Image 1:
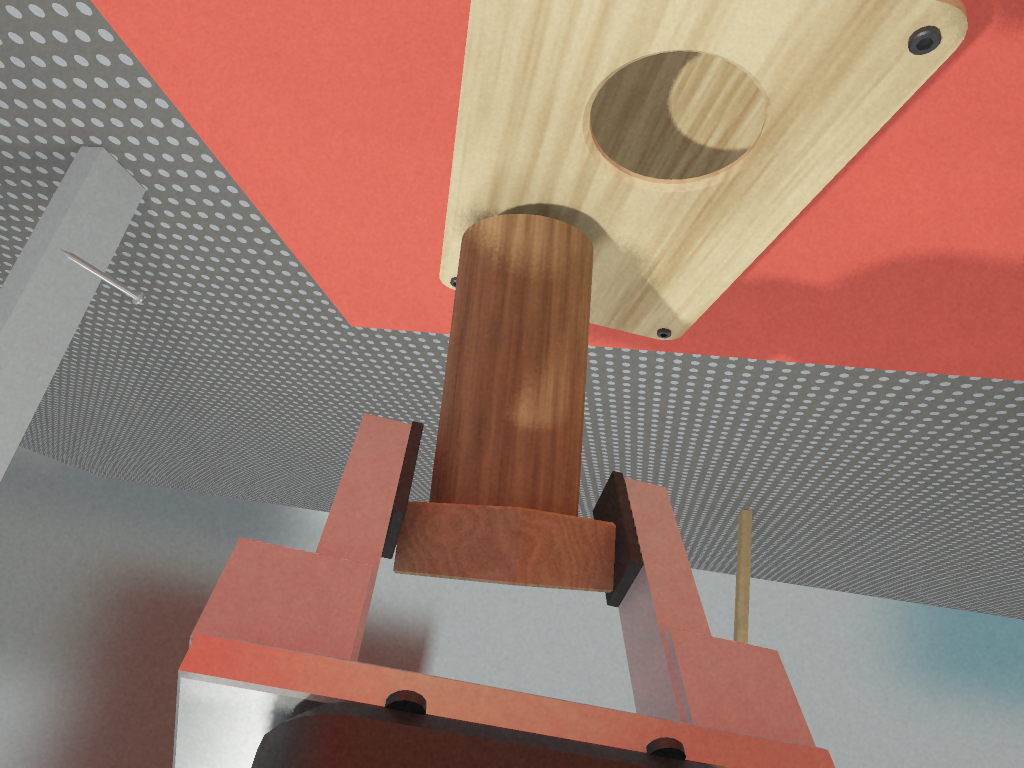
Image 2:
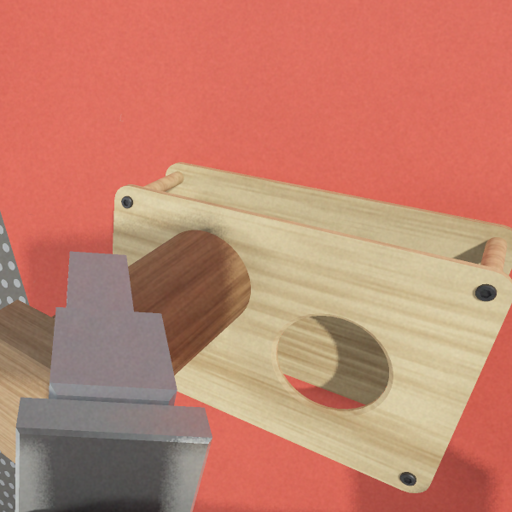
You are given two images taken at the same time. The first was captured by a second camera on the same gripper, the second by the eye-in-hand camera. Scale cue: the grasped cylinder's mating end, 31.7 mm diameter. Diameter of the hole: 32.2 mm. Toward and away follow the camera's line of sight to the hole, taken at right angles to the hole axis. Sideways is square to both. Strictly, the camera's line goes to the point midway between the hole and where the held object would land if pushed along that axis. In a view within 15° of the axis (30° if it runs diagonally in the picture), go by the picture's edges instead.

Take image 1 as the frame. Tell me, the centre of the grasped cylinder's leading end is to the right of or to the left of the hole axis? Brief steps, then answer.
Tip at (527, 249), hole at (673, 130)
Gap along the axis ≈ 6.5 mm
Pushed straight in, it lands at (531, 227)
Its miss has a component of 122.4 px to the left
Scale that way ≈ 4.64 px/mm
Offset = 122.4 / 4.64 = 26.4 mm
Final answer: Left

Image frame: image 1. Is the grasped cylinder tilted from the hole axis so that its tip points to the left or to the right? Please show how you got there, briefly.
Tip at (527, 249)
50 mm back along its center line: (508, 455)
If it were straight, that would be at (487, 446)
The difference has a component of 20.2 px to the right
At about 4.65 px/mm, that's 20.2 / 4.65 = 4.3 mm
Its tail end leans asin(4.3 / 50) = 5° that way, so its tip points to the left
Final answer: Left

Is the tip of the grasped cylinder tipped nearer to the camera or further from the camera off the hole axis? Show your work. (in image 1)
If it were straight, the grasped cylinder would be seen about 56° from end-on
It's seen about 62° from end-on
Its tail end leans 62 - 56 = 6° further from the camera, so its tip points nearer to the camera
Final answer: Nearer

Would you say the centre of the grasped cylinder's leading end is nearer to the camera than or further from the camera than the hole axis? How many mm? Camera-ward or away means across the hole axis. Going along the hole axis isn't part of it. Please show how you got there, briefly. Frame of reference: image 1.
Image 1: tip at (527, 249), hole at (673, 130)
Image 2: tip at (204, 277), hole at (328, 366)
Let g be the gap along the axis, d the offset away from image 1's camera, and s the offset to the right in image 1
s ≈ -26.4 mm
In image 1 it looks 27.3 mm out along the axis: 0.7 g + 0.7 d + 0.1 s = 27.3
In image 2 it looks -43.3 mm across the axis (right is positive): -0.93 d + 0.37 s = -43.3
Solving: g = 6.7 mm, d = 36.1 mm
Final answer: Further, 36.1 mm
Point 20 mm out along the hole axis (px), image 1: (664, 215)
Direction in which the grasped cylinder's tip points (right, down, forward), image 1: [0.09, -0.96, 0.28]
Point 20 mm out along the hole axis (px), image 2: (307, 400)
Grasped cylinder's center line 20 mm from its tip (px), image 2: (166, 306)
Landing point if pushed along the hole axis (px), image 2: (213, 270)
